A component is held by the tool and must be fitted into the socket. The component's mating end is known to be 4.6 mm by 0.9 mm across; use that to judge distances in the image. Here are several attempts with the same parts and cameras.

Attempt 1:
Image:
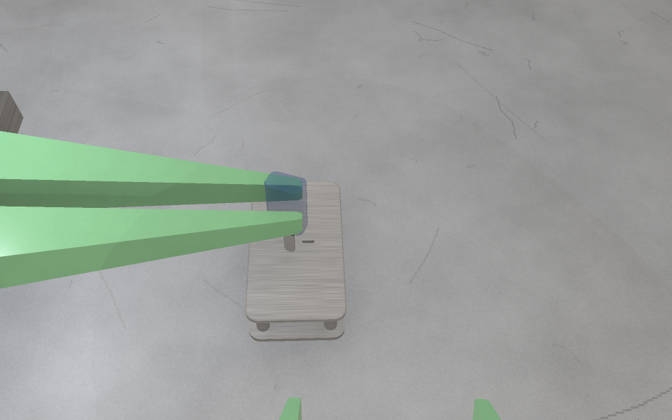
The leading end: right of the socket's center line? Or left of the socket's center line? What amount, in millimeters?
Left, 7 mm

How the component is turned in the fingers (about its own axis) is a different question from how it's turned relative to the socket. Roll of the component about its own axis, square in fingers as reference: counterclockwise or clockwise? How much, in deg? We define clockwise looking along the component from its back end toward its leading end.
Clockwise, 21 degrees
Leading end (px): (289, 250)
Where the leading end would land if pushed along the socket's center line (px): (289, 251)
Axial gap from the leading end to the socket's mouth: 0 mm

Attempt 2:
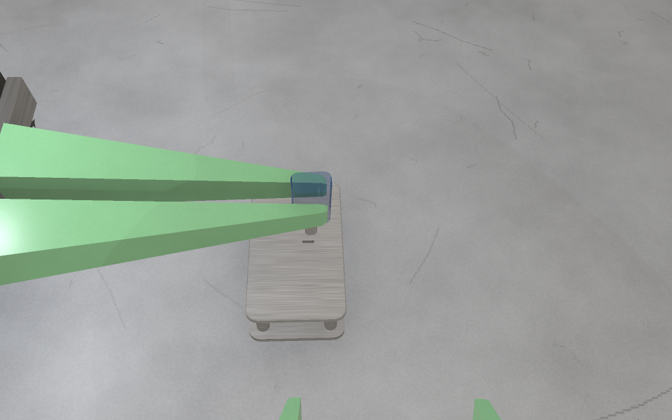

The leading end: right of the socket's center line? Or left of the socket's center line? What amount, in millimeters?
Right, 1 mm

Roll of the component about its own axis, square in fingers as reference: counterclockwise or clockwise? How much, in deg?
Counterclockwise, 3 degrees
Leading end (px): (311, 234)
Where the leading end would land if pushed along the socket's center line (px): (311, 241)
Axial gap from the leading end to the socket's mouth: 5 mm

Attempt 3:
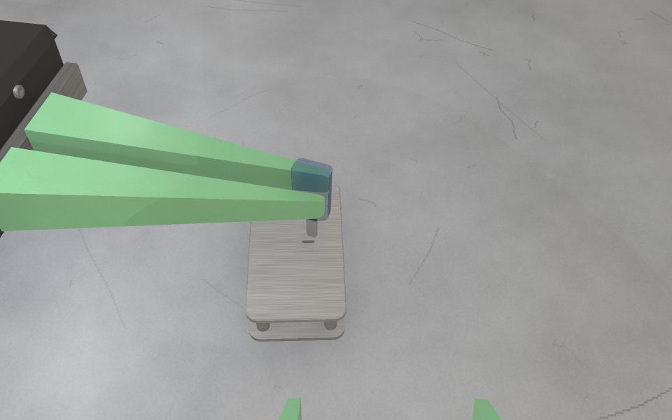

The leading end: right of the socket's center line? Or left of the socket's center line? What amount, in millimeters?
Right, 1 mm

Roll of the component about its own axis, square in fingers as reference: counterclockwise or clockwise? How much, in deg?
Clockwise, 11 degrees
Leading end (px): (311, 236)
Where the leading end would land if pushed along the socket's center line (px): (311, 237)
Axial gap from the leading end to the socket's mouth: 1 mm

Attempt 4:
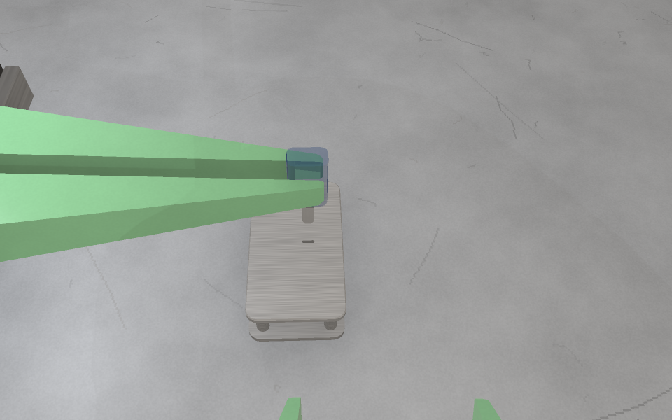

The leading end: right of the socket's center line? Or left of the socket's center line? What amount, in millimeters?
0 mm

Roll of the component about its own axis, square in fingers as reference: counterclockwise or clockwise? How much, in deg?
0 degrees
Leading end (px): (308, 222)
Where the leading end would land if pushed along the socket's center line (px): (308, 241)
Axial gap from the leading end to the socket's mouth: 13 mm

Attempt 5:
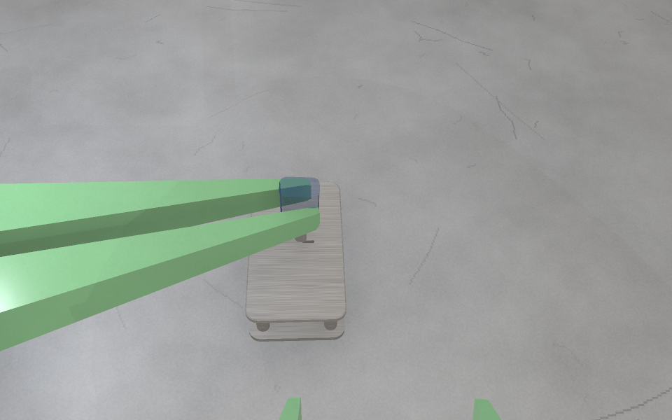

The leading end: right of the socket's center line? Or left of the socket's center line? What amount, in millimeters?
Left, 3 mm

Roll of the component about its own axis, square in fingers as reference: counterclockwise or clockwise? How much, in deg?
Clockwise, 16 degrees
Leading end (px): (300, 241)
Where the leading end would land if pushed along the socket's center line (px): (300, 241)
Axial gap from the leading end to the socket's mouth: 0 mm

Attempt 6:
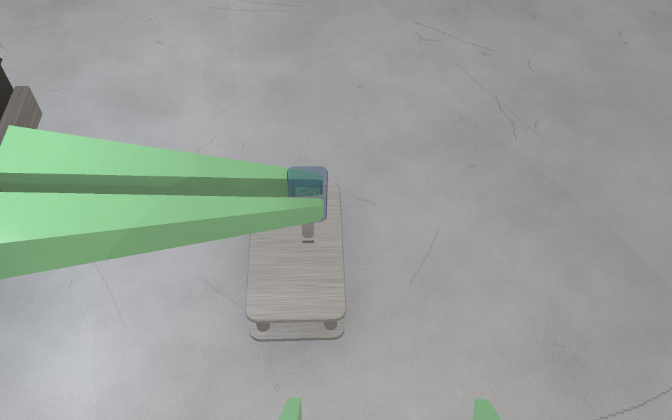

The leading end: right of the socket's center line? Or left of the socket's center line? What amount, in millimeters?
0 mm

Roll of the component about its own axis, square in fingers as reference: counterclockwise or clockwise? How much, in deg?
0 degrees
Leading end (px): (308, 237)
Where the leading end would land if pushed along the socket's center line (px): (308, 241)
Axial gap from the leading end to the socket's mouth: 3 mm

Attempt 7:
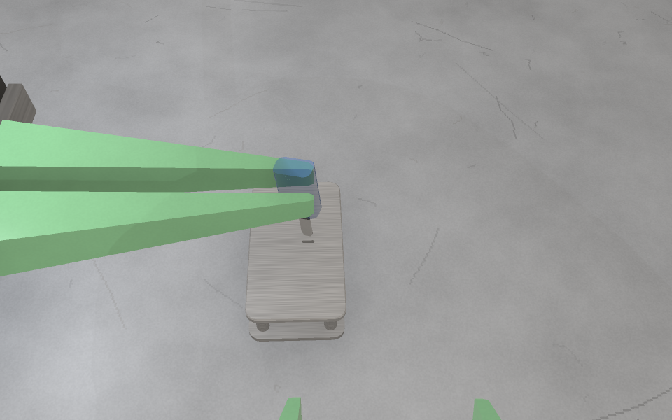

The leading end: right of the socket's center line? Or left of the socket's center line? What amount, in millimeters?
0 mm

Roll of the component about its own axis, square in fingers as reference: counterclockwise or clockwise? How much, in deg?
Clockwise, 19 degrees
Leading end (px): (307, 235)
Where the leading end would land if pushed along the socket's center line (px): (308, 241)
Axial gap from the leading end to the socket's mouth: 4 mm

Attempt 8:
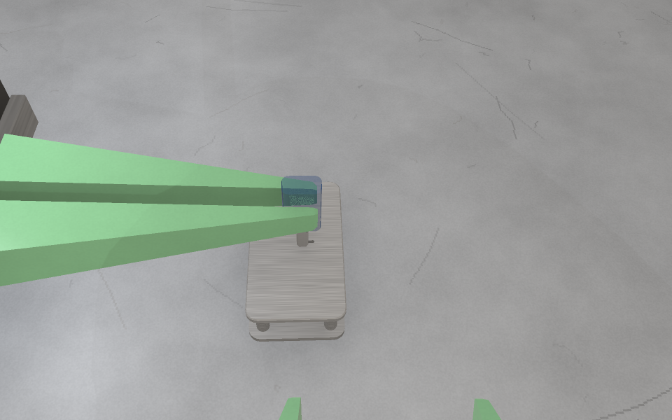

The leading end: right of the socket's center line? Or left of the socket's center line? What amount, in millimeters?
Left, 2 mm

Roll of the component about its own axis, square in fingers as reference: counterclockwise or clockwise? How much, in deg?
0 degrees
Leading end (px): (302, 246)
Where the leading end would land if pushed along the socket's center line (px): (302, 246)
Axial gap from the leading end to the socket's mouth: 0 mm
